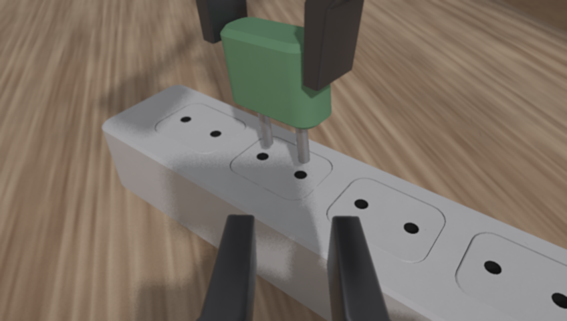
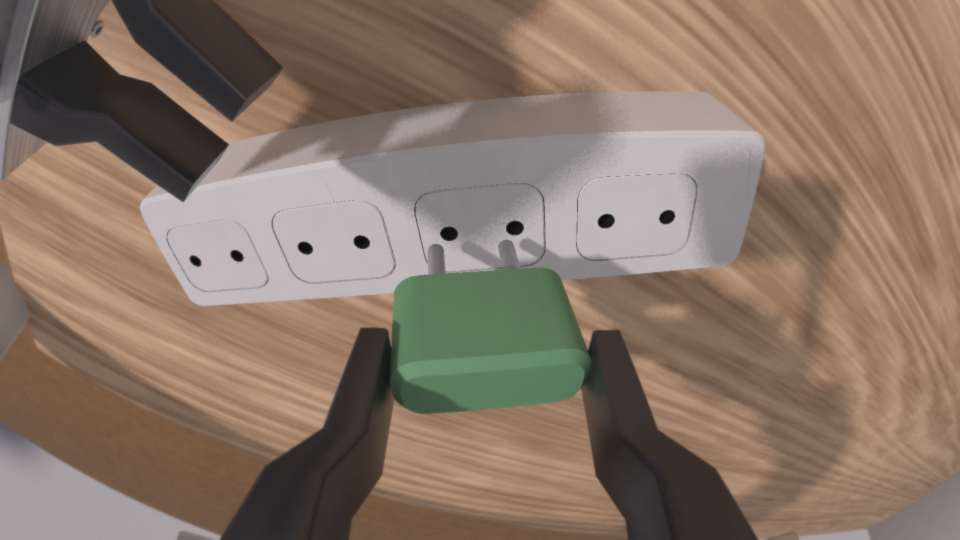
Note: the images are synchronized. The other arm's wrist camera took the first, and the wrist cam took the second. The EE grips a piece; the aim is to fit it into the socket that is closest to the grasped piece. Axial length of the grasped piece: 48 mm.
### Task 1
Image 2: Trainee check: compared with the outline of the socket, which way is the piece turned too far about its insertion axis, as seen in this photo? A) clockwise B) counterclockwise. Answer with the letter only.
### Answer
A
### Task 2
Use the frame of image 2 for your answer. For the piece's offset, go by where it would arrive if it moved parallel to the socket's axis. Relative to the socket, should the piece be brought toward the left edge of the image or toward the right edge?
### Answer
It should be brought toward the right edge.
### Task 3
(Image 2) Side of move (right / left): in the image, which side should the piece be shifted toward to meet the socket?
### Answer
Right
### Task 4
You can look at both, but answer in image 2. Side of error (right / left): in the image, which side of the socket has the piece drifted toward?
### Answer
Left
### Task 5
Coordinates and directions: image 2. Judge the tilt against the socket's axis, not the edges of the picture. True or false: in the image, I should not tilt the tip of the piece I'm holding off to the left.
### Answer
True
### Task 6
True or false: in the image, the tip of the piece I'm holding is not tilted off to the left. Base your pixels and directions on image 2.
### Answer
False
